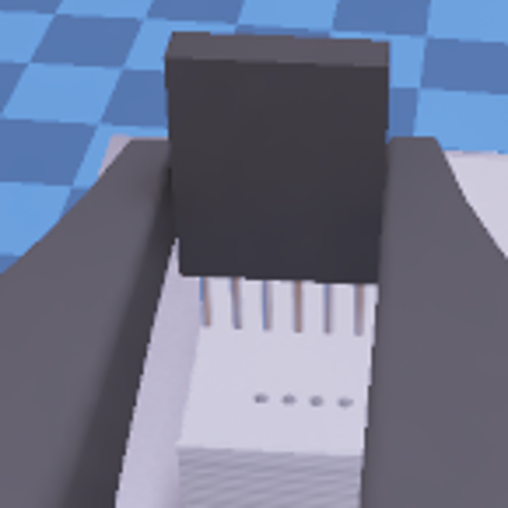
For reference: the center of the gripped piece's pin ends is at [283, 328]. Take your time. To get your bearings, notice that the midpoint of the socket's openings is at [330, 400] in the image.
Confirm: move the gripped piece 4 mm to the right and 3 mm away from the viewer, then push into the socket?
Yes. It's already straight, so go ahead.
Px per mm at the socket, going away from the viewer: 7.8
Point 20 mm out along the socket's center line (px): [331, 228]
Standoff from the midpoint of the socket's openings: 12 mm
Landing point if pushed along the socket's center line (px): [286, 427]
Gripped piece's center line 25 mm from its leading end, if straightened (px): [278, 74]
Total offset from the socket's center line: 5 mm
